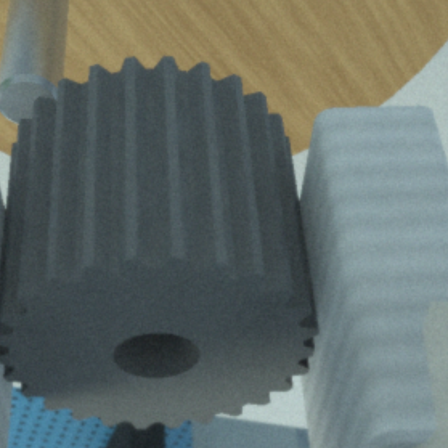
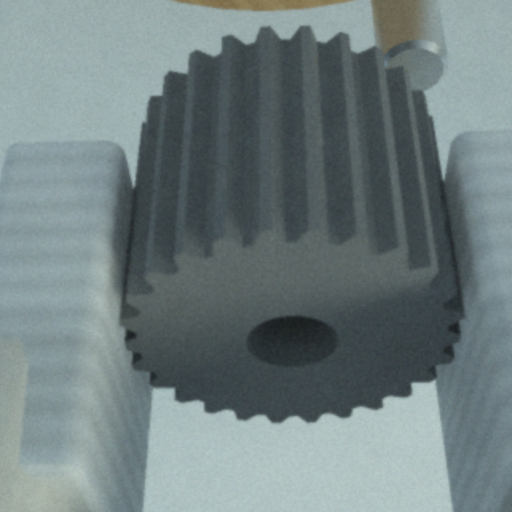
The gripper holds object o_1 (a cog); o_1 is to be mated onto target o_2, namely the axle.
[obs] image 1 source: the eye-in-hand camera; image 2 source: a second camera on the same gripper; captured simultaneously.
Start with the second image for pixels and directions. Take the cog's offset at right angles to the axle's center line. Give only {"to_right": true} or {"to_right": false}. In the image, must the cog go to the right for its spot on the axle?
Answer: {"to_right": true}

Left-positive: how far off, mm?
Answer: 11.4 mm

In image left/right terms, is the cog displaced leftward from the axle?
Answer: Yes

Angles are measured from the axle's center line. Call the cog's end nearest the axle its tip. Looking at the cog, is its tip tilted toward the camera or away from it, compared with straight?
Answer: away

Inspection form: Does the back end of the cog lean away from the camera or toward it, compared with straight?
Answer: The back end leans 3.6° toward the camera.
